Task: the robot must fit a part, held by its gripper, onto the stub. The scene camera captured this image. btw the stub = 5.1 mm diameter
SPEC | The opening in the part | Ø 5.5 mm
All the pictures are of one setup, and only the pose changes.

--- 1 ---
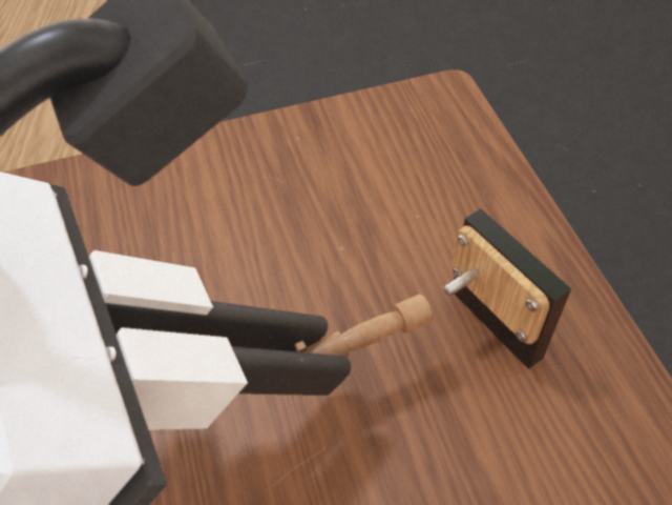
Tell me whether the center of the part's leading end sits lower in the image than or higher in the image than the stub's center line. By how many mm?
lower, 1.0 mm
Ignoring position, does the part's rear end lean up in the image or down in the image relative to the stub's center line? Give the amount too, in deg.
up, 9 deg
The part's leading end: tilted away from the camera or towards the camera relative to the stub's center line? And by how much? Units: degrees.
towards, 4 deg
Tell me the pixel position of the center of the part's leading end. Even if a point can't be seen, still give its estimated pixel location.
(425, 308)

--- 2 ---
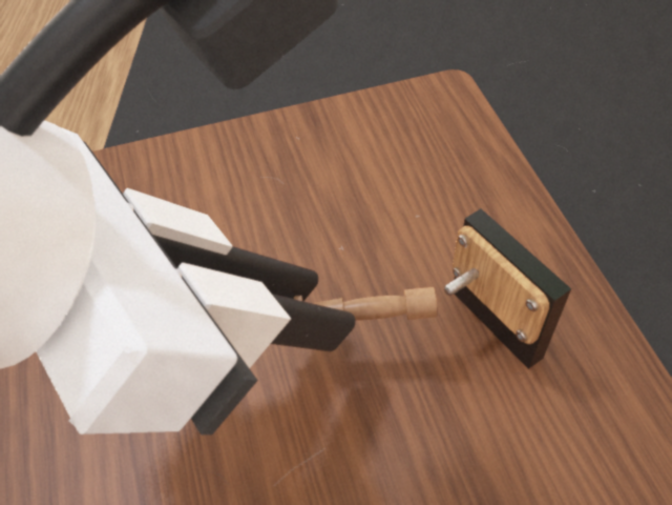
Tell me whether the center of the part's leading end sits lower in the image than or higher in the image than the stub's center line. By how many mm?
lower, 1.1 mm
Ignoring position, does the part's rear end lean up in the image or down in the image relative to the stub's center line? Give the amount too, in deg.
up, 27 deg
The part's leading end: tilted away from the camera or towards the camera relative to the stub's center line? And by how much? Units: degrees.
towards, 19 deg
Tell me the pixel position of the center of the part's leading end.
(435, 302)

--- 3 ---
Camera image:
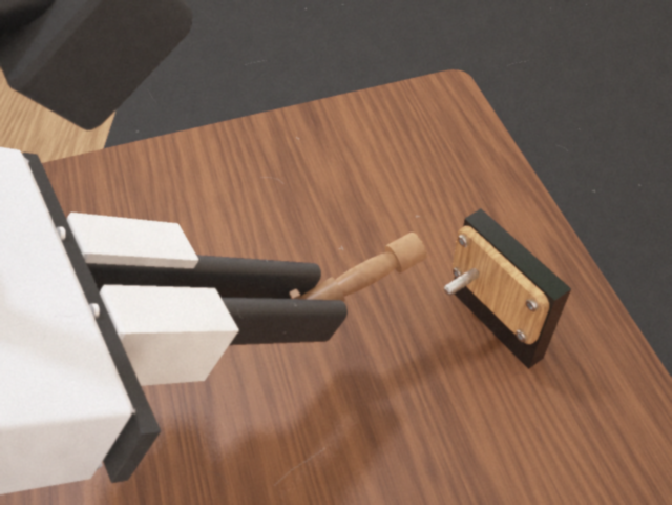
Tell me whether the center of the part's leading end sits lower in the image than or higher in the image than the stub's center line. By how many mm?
higher, 24.2 mm
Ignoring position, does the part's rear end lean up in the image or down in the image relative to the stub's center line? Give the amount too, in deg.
up, 3 deg
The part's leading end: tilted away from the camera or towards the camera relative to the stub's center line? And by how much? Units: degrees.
towards, 7 deg
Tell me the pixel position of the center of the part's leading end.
(418, 245)

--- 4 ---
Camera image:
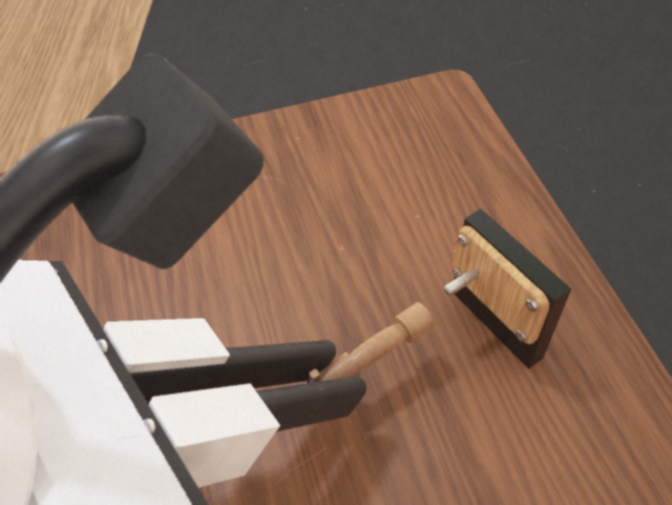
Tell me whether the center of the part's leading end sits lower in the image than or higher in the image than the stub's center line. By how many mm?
lower, 3.4 mm
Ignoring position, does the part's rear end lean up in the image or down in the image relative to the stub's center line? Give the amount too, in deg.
down, 1 deg
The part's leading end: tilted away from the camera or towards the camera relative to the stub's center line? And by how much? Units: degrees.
towards, 2 deg
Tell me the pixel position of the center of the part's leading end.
(425, 314)

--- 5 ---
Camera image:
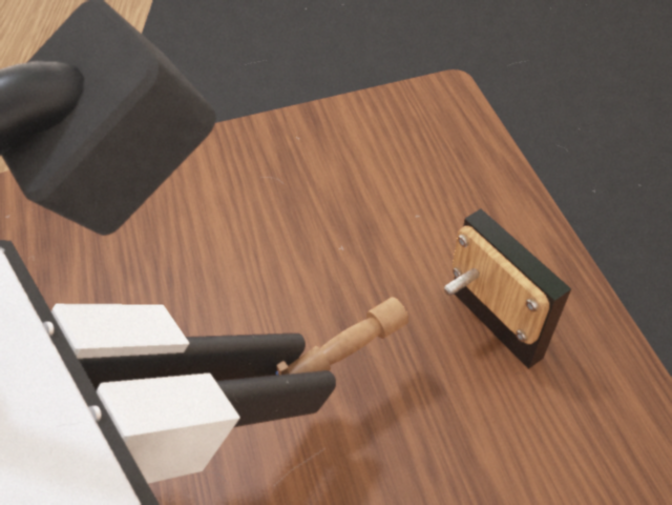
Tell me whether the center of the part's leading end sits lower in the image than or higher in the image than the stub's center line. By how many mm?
higher, 4.4 mm
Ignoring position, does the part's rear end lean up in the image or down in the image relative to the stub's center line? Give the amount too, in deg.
up, 1 deg
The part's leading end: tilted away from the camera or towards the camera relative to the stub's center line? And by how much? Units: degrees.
away, 1 deg
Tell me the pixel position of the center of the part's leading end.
(399, 310)

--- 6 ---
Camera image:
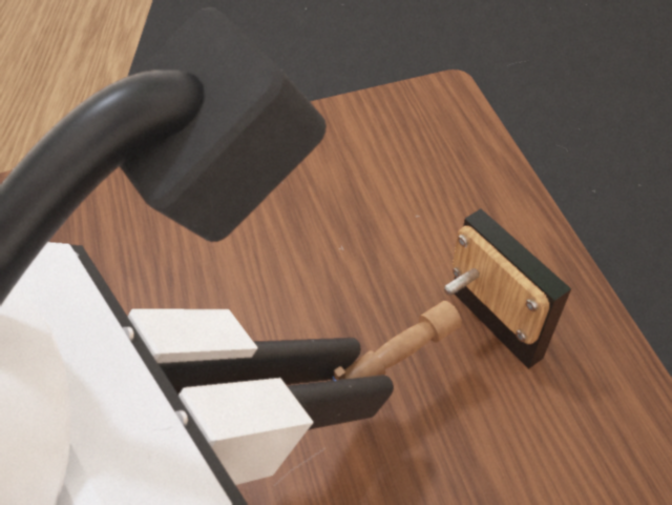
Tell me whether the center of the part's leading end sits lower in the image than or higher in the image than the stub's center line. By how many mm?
lower, 9.5 mm
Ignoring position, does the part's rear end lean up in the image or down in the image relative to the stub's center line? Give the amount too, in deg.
0 deg
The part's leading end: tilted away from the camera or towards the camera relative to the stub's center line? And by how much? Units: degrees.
0 deg
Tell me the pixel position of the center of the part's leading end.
(451, 313)

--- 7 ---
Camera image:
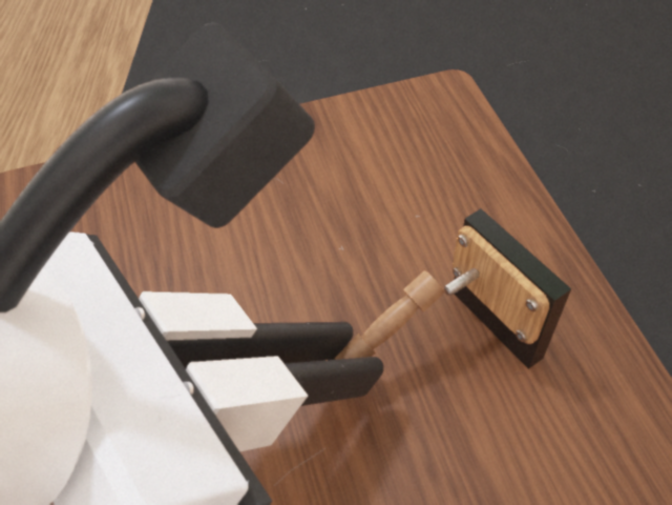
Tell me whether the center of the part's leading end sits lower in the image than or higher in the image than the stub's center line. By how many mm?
higher, 6.9 mm
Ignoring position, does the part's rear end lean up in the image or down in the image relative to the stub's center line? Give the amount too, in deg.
down, 10 deg
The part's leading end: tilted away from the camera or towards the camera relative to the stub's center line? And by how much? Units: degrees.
towards, 20 deg
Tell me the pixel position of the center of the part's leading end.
(434, 281)

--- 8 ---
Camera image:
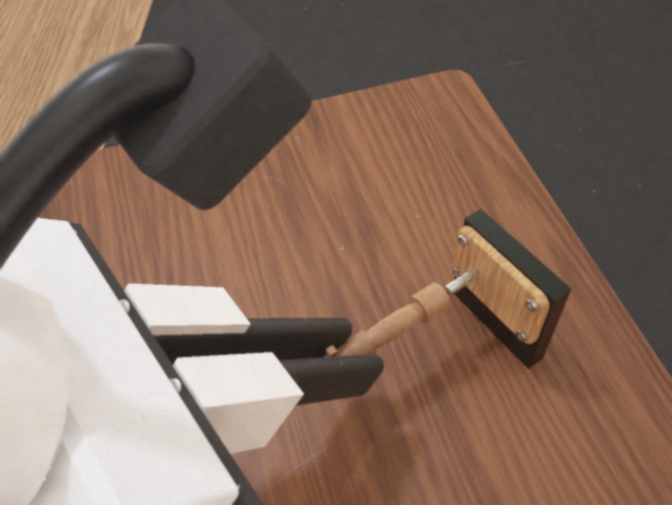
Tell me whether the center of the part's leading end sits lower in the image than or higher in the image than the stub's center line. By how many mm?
0.0 mm
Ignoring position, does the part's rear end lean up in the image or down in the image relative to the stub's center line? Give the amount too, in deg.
0 deg
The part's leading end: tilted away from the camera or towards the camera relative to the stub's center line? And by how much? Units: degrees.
0 deg
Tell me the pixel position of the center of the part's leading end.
(441, 295)
